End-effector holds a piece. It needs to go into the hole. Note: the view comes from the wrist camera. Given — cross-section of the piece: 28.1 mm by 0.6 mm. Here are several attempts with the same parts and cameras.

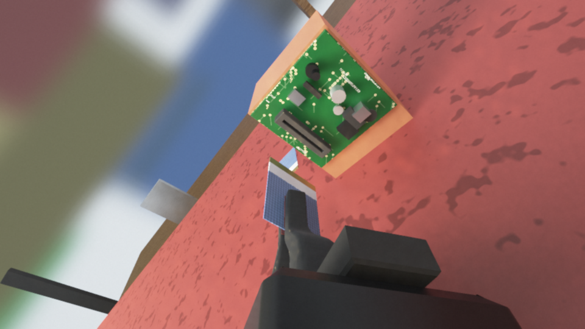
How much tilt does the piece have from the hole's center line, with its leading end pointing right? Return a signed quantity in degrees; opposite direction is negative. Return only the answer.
0
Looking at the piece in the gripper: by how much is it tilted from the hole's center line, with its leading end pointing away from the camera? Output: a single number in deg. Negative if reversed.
0

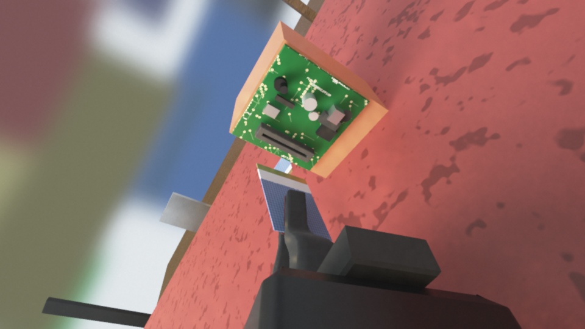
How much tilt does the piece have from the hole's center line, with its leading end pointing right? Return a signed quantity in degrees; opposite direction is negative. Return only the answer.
-11
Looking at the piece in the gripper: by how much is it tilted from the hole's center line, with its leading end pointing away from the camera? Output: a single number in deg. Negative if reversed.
-3

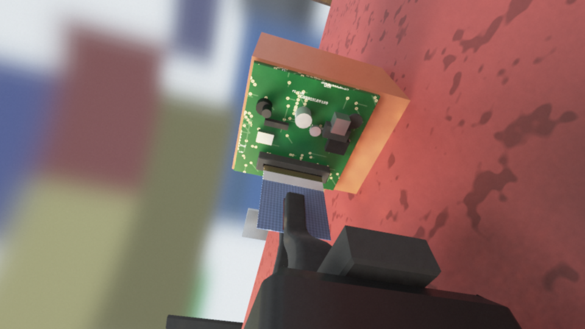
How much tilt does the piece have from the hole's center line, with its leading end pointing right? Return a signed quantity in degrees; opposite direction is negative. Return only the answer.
0
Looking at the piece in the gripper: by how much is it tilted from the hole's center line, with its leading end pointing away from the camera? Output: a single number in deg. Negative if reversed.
0

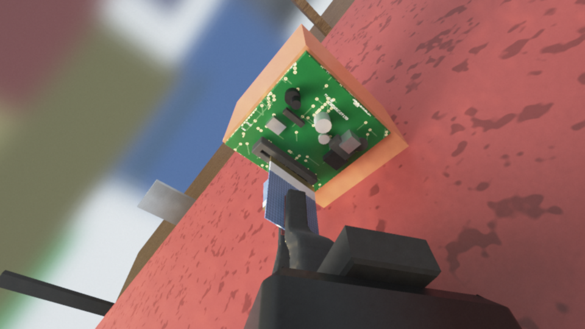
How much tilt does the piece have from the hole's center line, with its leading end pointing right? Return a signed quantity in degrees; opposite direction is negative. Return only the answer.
0
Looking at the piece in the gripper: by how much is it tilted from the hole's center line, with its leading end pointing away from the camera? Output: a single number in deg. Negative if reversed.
0

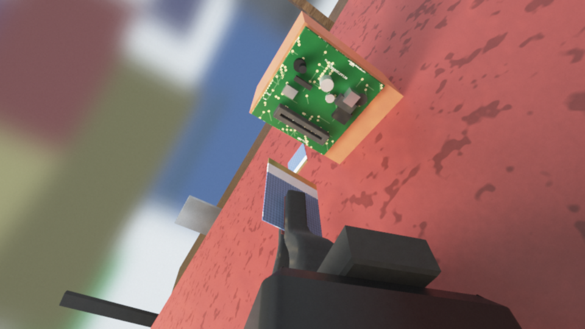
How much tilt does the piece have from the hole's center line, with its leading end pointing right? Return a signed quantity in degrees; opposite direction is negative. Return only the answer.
0
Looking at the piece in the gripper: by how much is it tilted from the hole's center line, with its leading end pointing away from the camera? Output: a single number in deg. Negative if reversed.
-1

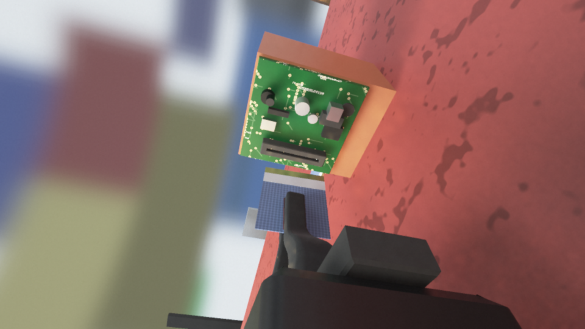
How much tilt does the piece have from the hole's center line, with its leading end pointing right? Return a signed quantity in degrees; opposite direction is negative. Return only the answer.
+2
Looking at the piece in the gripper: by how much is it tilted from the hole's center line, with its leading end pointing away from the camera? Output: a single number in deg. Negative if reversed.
+1

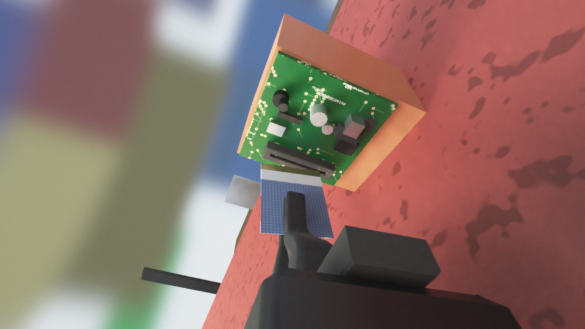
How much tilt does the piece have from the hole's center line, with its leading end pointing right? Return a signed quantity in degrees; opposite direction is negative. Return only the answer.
-7
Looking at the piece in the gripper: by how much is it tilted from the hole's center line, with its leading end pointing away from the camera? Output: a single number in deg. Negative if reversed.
0

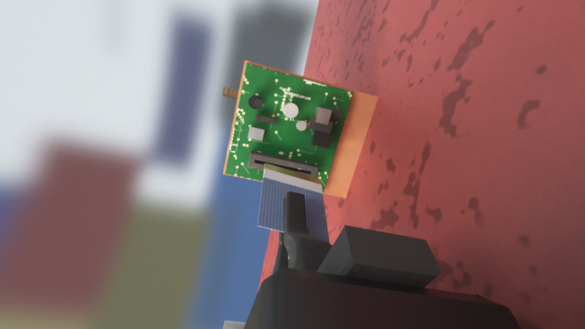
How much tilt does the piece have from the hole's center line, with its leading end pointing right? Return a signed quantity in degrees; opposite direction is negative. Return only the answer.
+12
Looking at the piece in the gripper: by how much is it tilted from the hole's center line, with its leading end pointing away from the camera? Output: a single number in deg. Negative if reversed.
-19
